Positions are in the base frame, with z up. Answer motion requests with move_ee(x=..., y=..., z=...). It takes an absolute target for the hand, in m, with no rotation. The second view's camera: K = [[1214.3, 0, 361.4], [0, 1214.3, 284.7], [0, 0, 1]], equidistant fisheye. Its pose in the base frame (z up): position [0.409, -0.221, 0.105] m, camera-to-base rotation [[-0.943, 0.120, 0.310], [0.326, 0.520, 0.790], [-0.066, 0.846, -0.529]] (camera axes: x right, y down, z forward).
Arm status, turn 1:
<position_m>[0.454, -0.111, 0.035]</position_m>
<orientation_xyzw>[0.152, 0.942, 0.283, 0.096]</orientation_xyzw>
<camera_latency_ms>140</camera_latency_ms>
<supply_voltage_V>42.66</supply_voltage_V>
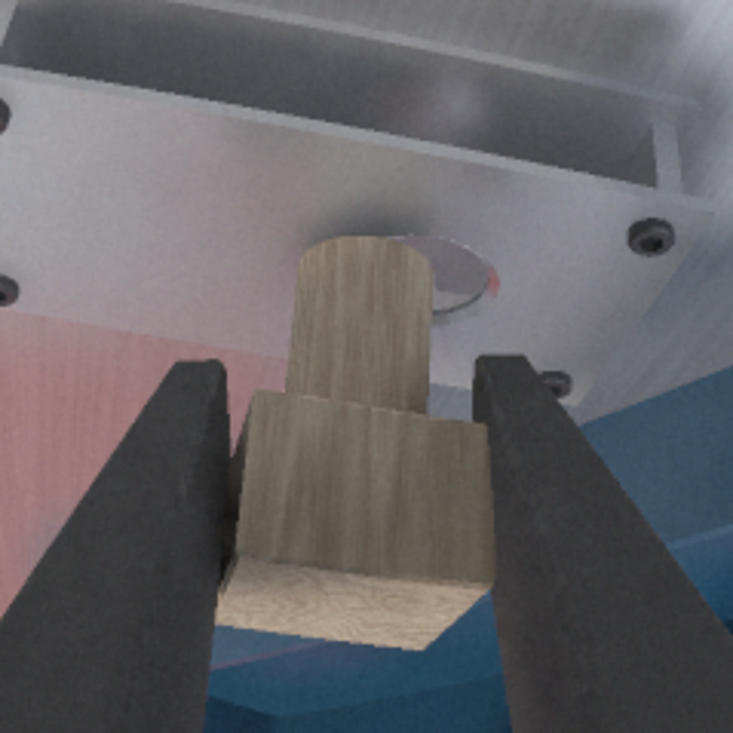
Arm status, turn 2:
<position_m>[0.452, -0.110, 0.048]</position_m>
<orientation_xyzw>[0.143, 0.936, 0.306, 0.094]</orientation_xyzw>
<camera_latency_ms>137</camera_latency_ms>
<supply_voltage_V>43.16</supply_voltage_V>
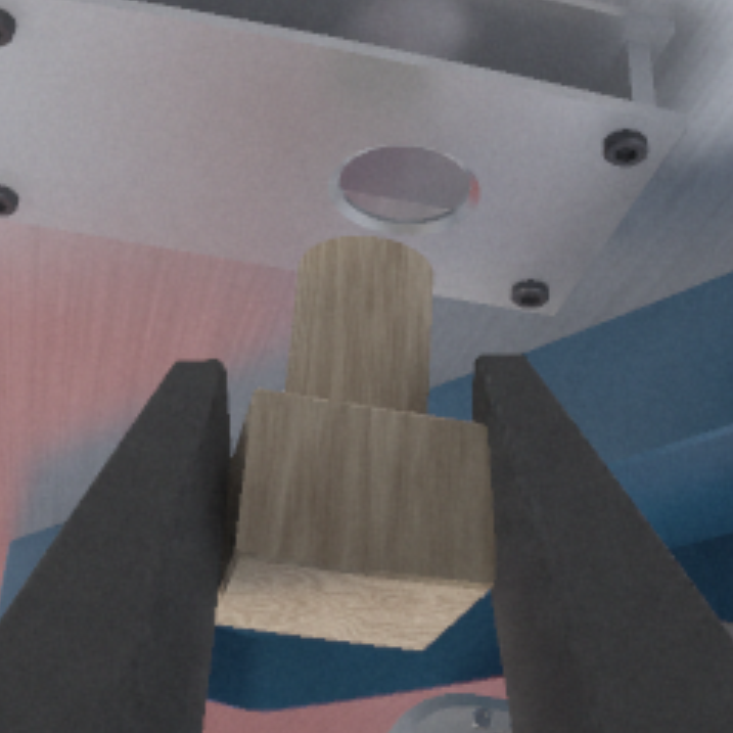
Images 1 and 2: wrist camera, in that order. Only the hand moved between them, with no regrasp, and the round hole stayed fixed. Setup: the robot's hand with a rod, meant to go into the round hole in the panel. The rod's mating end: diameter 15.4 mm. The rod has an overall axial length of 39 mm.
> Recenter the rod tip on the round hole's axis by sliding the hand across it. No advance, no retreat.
move_ee(x=0.450, y=-0.105, z=0.048)

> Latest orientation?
[0.143, 0.936, 0.306, 0.094]

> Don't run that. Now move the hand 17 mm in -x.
move_ee(x=0.435, y=-0.110, z=0.048)

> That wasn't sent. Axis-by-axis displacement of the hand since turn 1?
[-0.002, 0.001, 0.013]
